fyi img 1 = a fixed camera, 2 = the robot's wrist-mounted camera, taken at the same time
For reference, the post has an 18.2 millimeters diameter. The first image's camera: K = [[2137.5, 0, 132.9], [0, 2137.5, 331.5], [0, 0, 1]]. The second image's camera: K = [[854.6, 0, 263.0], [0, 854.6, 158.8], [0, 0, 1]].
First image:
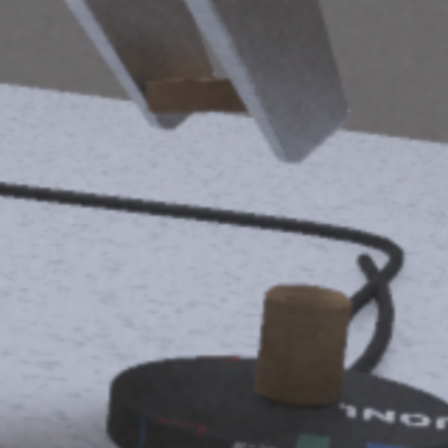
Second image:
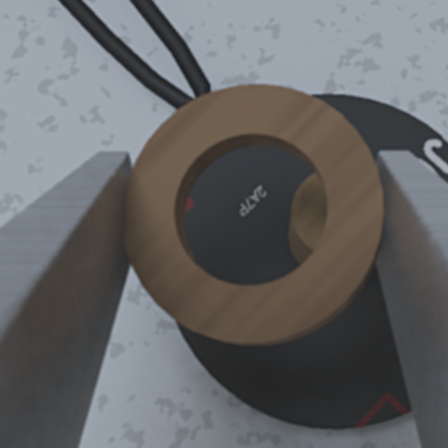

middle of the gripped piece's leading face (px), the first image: [239, 109]
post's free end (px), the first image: [308, 292]
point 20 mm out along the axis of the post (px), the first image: [320, 197]
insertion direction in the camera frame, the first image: [-0.10, 0.97, 0.22]
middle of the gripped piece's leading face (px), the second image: [256, 216]
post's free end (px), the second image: [338, 210]
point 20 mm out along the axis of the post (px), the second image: [348, 179]
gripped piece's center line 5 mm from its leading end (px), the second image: [251, 209]
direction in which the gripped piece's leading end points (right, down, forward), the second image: [0.15, 0.27, 0.95]
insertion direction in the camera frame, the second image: [0.00, 0.32, 0.95]
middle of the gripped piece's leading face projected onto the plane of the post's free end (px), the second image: [258, 265]
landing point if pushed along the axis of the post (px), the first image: [221, 278]

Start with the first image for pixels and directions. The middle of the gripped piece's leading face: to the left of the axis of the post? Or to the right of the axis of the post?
left

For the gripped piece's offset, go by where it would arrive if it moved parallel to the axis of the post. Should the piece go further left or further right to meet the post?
right

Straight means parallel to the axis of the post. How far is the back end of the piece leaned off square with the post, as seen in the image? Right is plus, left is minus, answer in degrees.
-8°

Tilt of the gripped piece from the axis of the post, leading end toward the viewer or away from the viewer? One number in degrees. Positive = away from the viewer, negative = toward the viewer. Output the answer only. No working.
-5

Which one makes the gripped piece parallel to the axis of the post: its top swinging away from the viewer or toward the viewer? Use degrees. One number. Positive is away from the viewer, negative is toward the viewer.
-5

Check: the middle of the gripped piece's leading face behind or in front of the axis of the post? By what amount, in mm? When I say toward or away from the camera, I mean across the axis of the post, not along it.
behind, 5 mm

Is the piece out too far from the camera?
Yes

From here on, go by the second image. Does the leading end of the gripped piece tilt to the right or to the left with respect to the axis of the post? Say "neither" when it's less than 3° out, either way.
right

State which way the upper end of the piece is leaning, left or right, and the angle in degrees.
Left, 9 degrees

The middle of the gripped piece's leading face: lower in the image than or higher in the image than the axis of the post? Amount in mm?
lower, 11 mm
